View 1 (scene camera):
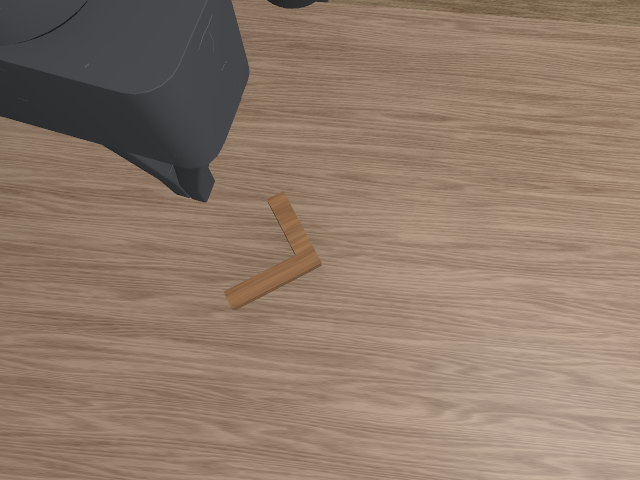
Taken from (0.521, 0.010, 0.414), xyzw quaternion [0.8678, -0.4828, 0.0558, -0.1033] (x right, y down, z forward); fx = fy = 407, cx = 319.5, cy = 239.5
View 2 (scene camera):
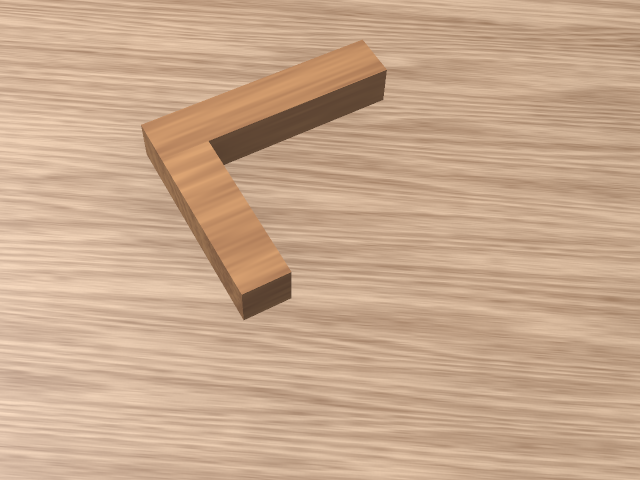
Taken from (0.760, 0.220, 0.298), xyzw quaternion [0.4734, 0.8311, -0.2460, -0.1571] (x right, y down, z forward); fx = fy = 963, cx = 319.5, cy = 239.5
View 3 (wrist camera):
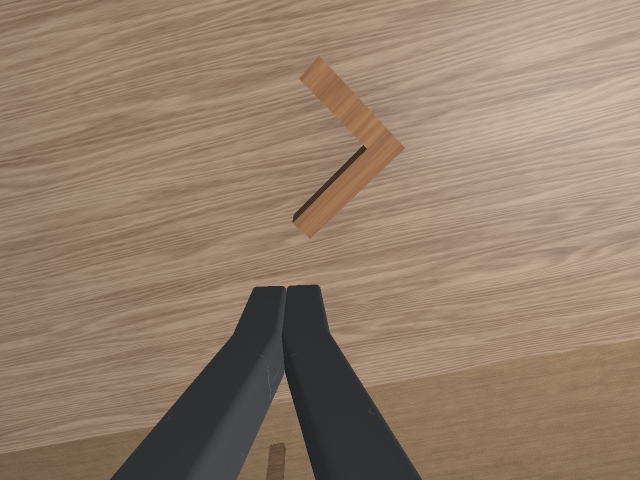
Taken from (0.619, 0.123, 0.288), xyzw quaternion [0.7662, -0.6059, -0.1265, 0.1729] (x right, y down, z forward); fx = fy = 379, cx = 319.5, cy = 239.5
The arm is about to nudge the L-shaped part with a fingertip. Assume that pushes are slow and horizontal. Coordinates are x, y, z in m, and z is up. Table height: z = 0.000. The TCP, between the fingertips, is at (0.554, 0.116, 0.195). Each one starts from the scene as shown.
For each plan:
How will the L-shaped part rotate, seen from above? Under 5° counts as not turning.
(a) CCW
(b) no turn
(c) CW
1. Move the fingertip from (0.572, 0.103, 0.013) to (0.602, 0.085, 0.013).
c
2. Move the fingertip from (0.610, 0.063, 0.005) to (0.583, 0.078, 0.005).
b
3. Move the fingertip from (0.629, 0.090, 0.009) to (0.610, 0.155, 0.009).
a
